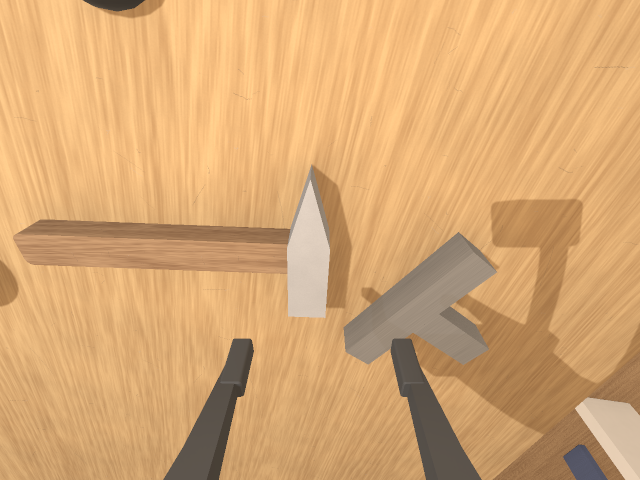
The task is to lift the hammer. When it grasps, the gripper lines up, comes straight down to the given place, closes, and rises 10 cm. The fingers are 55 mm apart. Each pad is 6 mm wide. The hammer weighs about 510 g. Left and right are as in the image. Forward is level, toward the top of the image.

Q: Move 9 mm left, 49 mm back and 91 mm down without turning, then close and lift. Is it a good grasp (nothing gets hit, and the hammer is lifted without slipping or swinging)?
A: Yes

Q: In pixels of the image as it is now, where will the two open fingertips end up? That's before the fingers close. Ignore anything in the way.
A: (271, 288) and (346, 288)
